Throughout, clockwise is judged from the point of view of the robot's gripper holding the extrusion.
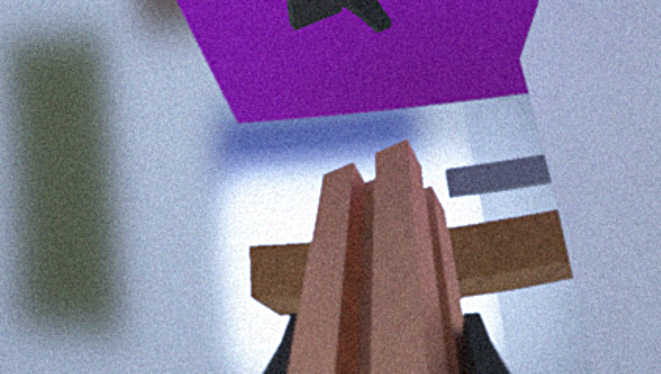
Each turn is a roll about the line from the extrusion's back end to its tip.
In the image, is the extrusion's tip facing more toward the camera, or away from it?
Away
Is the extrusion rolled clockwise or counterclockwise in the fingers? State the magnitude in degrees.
Counterclockwise, 26°
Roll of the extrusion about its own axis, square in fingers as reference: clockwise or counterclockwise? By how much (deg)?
Counterclockwise, 26°
